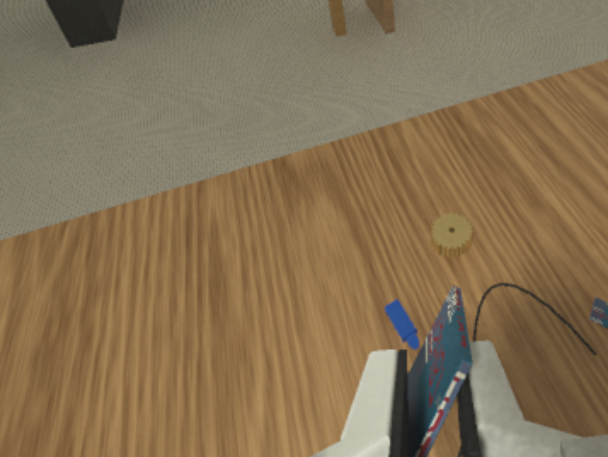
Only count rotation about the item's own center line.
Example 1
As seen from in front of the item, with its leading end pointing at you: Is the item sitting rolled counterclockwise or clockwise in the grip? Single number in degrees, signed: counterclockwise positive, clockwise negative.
30
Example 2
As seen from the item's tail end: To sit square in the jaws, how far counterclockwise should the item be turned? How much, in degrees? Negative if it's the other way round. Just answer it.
30
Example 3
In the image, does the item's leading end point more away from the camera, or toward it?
Away
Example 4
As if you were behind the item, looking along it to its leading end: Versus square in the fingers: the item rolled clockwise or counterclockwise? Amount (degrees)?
Clockwise, 30°
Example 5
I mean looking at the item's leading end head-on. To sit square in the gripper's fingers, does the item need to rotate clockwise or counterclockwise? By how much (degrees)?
Clockwise, 30°
